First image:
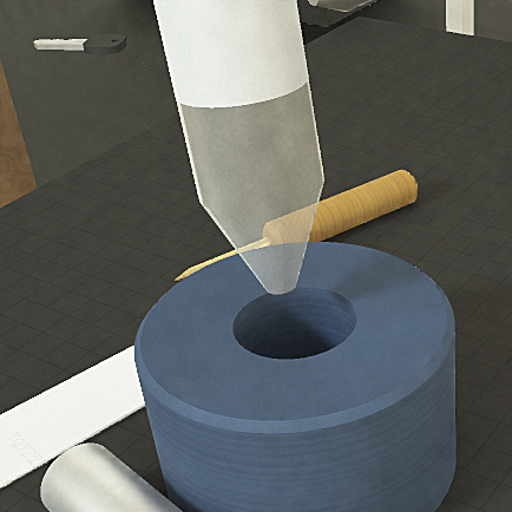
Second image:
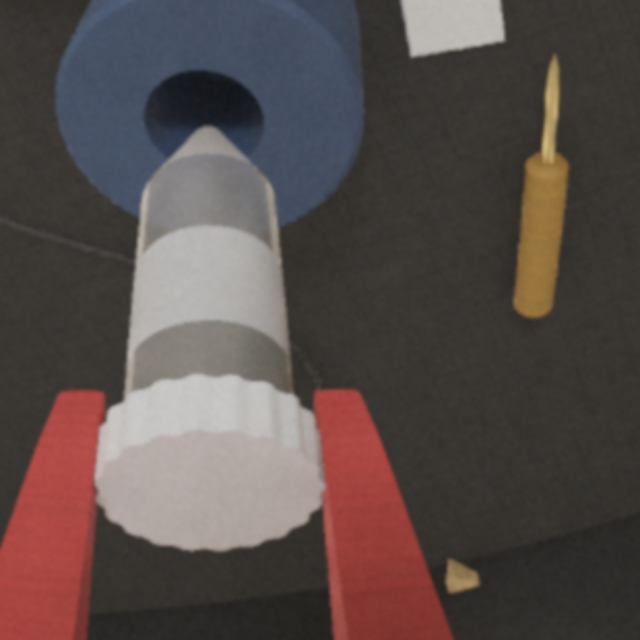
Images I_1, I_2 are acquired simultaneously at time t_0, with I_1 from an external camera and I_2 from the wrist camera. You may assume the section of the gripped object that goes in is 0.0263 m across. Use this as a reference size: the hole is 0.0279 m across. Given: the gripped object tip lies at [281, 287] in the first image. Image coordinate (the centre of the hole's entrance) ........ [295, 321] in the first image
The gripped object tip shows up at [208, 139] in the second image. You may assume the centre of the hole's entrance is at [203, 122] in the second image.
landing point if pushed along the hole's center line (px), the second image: [212, 117]
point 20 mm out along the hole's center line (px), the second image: [191, 174]
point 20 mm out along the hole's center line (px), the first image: [285, 245]
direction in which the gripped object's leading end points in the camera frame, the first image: [0.10, 0.86, 0.49]
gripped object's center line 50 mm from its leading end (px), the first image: [237, 62]
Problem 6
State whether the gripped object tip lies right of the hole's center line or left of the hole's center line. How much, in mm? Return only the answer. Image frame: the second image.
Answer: right, 1.8 mm
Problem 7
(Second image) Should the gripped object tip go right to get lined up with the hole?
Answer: no
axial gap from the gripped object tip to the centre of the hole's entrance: 8.6 mm
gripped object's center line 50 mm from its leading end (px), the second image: [208, 299]
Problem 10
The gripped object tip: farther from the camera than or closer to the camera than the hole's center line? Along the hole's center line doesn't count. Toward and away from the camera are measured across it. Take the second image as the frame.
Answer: closer
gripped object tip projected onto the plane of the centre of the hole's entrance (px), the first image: [285, 318]
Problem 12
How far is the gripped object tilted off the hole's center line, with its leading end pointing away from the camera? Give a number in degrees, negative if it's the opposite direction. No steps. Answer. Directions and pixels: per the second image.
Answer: 2
